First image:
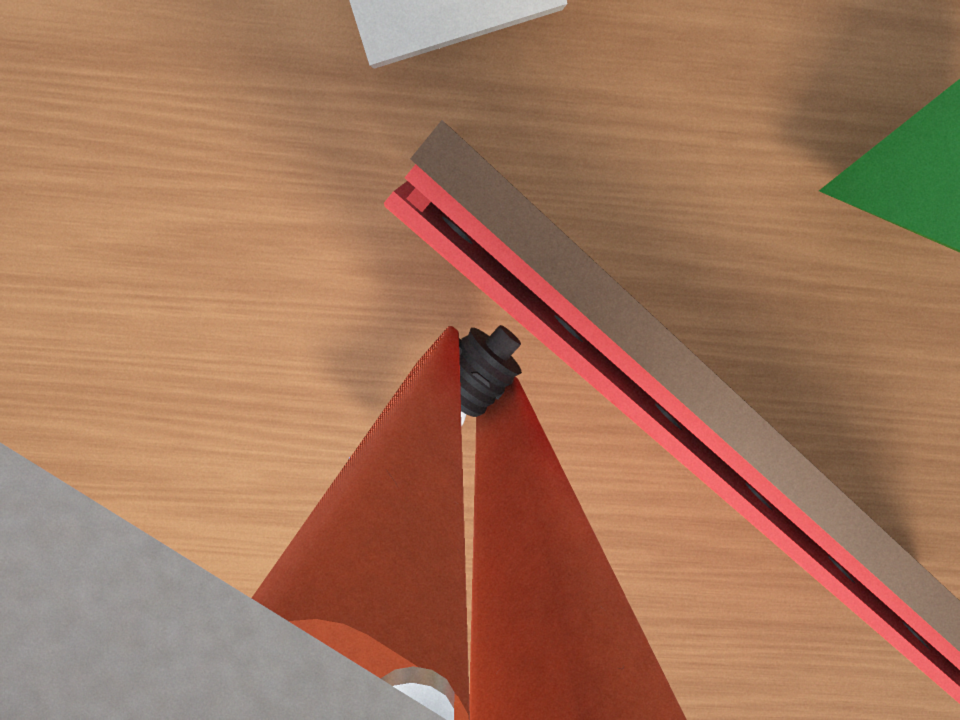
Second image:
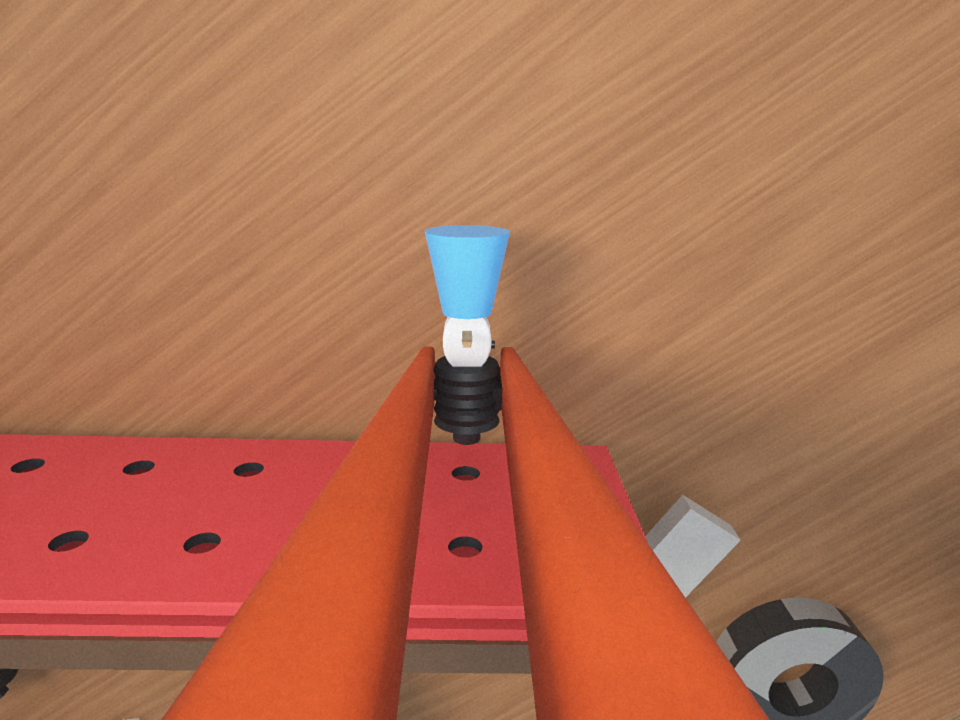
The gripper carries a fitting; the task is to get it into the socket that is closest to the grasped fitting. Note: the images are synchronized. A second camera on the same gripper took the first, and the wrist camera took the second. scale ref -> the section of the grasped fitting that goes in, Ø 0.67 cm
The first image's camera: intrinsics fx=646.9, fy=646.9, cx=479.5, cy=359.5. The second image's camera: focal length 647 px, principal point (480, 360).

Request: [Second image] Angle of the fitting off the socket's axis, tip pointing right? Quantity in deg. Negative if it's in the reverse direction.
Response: 1

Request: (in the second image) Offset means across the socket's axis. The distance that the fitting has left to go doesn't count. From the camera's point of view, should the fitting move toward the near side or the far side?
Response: Toward the far side.
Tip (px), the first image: (510, 334)
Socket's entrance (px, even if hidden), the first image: (540, 300)
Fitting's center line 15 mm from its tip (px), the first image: (468, 381)
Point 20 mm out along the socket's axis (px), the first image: (481, 363)
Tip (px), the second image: (466, 438)
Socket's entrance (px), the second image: (465, 473)
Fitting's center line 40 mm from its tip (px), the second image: (467, 275)
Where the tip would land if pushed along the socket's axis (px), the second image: (465, 476)
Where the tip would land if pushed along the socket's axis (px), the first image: (541, 301)
